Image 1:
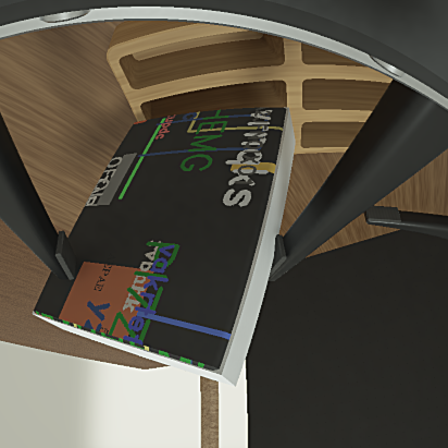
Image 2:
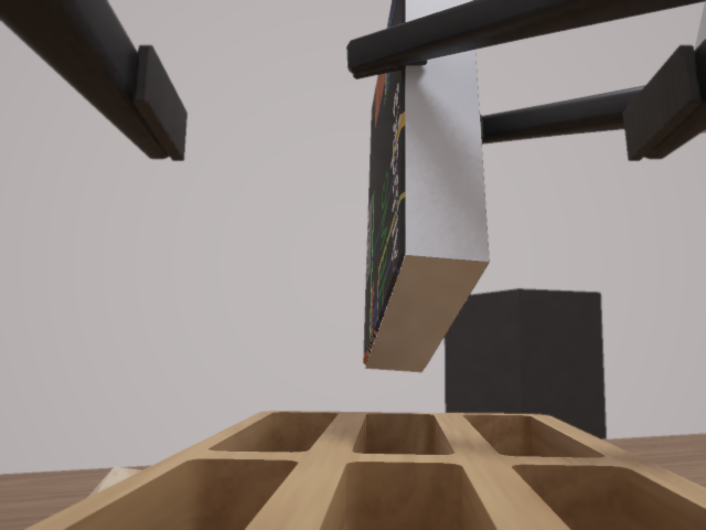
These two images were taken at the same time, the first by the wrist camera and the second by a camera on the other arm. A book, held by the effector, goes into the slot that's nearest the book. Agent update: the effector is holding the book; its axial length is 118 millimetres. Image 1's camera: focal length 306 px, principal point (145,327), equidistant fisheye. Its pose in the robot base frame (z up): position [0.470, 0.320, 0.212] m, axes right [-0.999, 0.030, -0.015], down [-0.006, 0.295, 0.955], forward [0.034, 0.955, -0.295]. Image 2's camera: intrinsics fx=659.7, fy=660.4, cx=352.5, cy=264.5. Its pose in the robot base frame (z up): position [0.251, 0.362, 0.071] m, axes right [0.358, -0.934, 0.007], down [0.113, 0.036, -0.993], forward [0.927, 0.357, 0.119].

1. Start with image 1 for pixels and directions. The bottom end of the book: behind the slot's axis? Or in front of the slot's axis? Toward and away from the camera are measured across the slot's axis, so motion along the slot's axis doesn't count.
In front

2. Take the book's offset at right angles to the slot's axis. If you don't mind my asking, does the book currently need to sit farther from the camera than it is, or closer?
farther

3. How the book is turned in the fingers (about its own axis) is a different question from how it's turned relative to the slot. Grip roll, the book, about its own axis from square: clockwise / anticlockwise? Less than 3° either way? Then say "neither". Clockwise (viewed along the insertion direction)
Anticlockwise

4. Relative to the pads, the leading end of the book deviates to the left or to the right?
Right

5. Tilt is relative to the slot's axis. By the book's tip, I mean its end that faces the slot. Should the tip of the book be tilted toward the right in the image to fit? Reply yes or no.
no

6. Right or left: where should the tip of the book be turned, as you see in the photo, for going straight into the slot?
left

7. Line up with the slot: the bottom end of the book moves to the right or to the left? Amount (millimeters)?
Right, 6.5 mm

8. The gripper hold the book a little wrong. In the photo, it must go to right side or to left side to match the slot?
Right side

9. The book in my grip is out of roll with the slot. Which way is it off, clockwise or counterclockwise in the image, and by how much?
Counterclockwise, by 9°.

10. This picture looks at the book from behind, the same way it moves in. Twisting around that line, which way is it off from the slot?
Counterclockwise.
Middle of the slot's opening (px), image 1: (215,103)
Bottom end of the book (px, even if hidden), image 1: (209,127)
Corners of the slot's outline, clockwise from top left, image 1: (138,103), (286,79), (287,111), (151,131)
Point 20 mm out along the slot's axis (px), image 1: (220,121)
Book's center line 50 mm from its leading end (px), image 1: (179,196)
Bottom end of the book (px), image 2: (415,325)
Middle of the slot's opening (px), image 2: (401,429)
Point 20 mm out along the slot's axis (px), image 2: (401,358)
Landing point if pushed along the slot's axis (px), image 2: (415,426)
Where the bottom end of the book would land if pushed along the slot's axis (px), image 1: (203,99)
